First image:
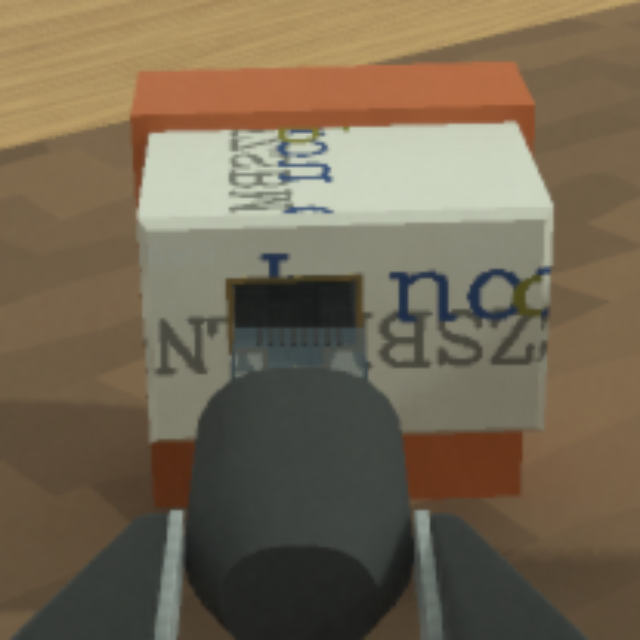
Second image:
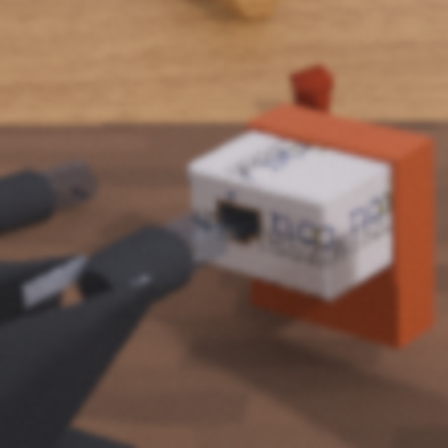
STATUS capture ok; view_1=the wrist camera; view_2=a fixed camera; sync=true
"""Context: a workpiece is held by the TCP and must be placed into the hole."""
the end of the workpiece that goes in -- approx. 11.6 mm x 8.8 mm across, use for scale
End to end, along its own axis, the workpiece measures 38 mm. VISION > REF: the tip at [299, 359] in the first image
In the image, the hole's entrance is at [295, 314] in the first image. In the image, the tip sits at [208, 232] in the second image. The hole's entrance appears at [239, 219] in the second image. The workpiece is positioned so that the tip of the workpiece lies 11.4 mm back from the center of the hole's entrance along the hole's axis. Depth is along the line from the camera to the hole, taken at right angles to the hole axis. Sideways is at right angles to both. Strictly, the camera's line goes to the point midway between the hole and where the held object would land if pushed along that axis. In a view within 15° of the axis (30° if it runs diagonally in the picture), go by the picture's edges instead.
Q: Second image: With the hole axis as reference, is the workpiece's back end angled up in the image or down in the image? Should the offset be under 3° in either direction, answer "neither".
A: neither
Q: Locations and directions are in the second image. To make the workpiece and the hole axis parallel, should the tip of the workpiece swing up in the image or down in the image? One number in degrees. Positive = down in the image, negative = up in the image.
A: -1
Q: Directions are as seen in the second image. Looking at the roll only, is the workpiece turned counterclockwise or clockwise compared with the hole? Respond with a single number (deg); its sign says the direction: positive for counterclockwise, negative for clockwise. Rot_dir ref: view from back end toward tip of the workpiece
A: -1
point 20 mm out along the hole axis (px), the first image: [301, 413]
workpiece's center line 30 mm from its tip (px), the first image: [299, 540]
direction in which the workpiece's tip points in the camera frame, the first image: [0.00, -0.41, 0.91]
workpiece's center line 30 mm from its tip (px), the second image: [121, 279]
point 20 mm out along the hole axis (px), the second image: [185, 249]
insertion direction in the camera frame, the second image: [0.63, -0.27, 0.73]
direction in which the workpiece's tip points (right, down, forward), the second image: [0.66, -0.27, 0.71]
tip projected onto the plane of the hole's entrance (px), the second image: [239, 216]
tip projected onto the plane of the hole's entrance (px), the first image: [295, 305]
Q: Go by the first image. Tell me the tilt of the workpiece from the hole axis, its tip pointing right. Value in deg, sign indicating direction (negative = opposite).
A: 2
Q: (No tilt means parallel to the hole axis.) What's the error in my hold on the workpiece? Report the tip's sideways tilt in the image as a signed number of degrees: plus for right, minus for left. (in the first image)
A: 2°
